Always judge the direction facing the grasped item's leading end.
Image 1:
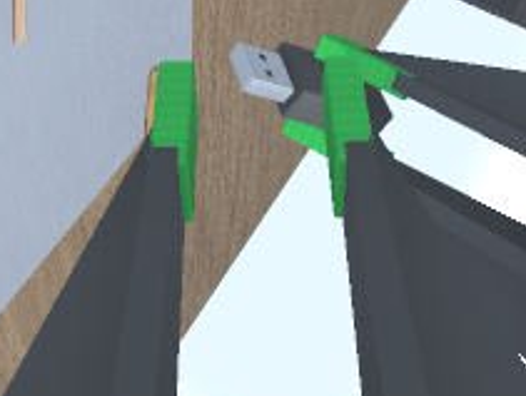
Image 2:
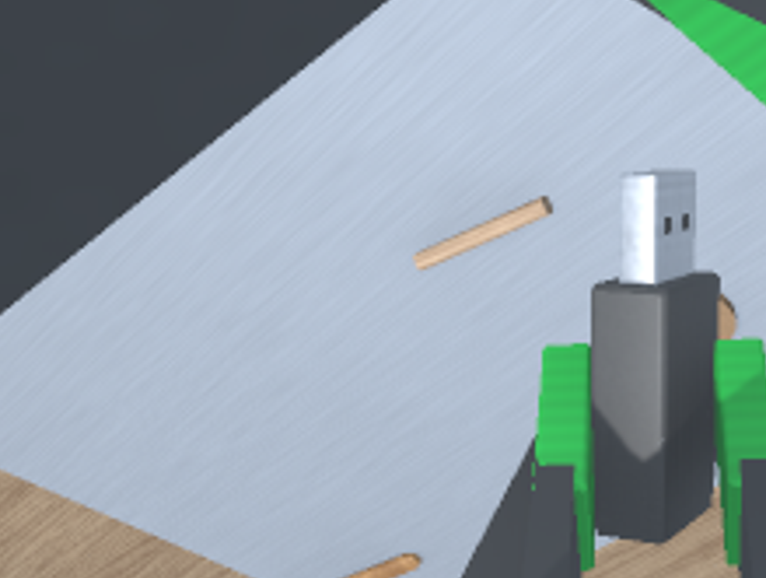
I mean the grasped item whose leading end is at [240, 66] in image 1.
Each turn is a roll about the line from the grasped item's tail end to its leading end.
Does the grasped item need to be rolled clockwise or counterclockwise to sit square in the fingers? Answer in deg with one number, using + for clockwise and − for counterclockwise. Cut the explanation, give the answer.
-24
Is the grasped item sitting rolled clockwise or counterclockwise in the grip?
Clockwise
